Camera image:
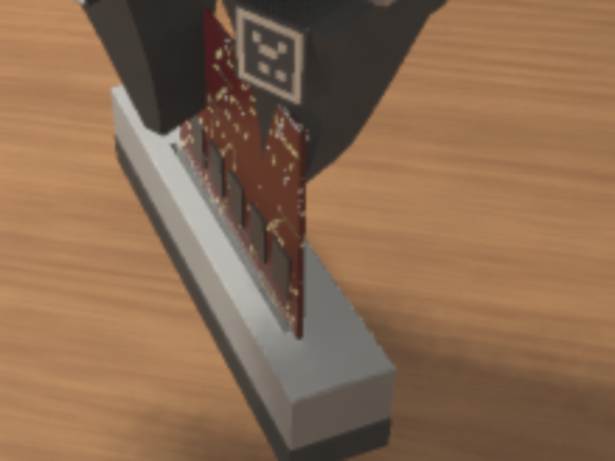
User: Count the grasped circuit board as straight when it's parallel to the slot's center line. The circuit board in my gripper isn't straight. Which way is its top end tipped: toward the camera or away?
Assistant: Away from the camera.
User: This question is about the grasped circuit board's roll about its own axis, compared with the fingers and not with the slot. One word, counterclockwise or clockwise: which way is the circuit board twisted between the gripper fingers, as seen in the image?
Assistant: clockwise
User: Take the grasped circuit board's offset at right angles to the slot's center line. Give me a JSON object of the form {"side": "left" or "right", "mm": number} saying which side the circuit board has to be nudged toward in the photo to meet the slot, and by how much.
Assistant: {"side": "left", "mm": 3.0}
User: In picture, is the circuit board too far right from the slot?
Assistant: Yes
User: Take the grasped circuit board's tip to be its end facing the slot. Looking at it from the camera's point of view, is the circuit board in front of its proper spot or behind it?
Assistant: front
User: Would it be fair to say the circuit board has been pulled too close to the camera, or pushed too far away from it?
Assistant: pulled
